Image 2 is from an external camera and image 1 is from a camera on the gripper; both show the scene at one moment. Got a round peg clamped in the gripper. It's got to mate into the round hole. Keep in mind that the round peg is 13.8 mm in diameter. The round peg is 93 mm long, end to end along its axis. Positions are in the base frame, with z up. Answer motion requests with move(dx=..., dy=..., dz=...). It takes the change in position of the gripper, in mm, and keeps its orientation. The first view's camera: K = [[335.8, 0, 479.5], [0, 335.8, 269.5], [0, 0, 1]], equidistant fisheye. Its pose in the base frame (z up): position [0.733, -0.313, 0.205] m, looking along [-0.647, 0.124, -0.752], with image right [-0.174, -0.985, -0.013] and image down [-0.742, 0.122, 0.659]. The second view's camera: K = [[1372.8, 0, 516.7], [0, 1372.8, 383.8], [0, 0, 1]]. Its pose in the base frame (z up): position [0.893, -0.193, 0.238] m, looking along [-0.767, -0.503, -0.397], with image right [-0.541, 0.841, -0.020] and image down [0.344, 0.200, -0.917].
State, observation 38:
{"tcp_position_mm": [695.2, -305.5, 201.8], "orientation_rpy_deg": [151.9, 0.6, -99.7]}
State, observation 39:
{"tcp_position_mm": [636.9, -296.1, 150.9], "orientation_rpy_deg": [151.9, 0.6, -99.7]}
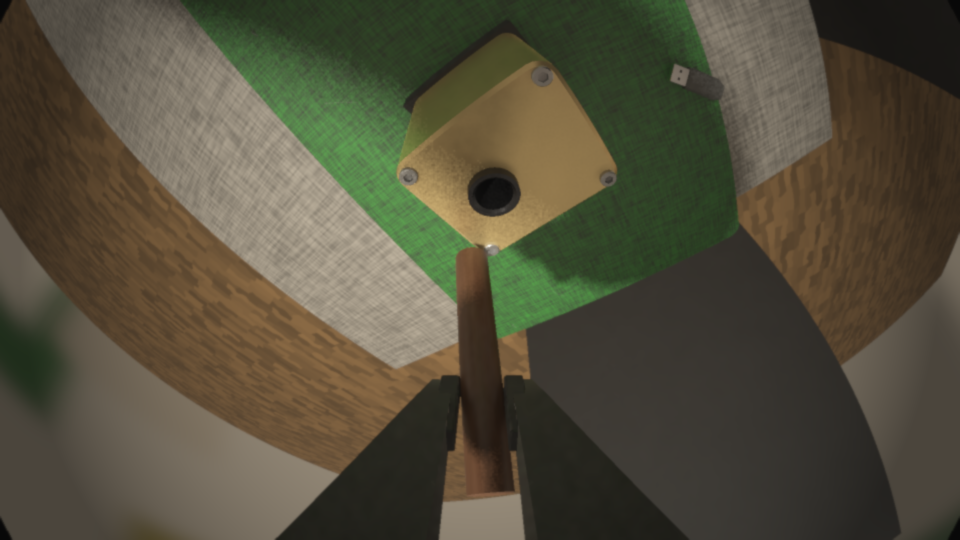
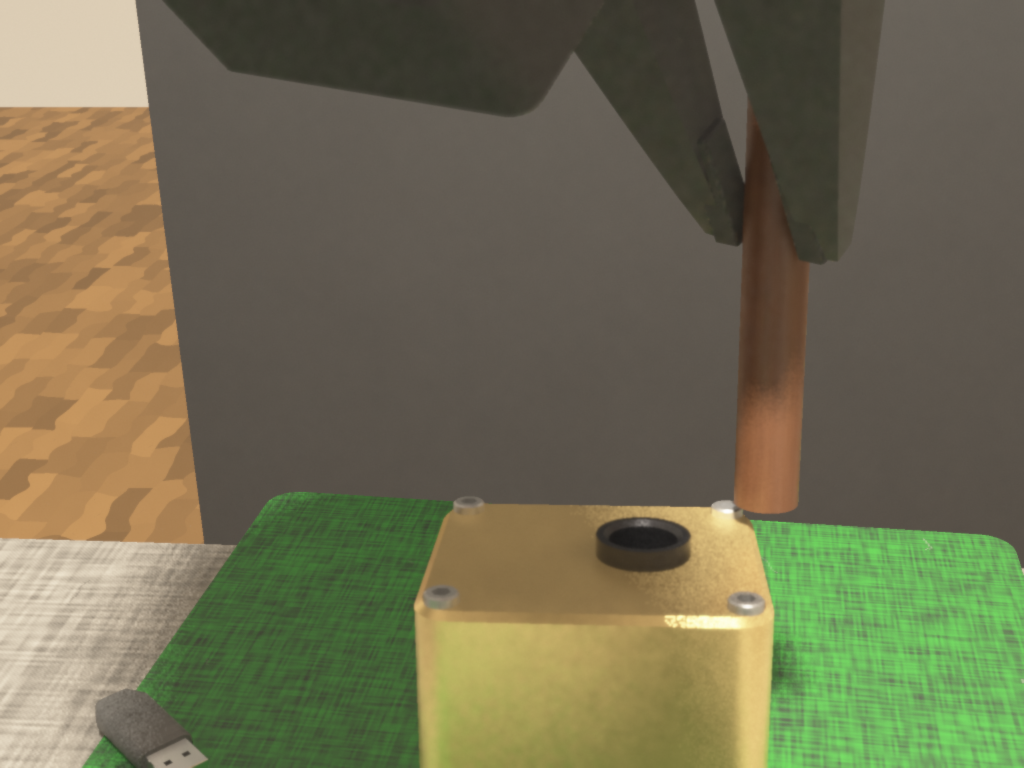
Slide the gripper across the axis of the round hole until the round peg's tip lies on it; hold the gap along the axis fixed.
move(dx=29.7, dy=-14.3, dz=2.6)
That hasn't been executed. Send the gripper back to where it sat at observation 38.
move(dx=58.3, dy=-9.4, dz=50.9)
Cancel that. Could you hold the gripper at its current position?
move(dx=0.0, dy=0.0, dz=0.0)
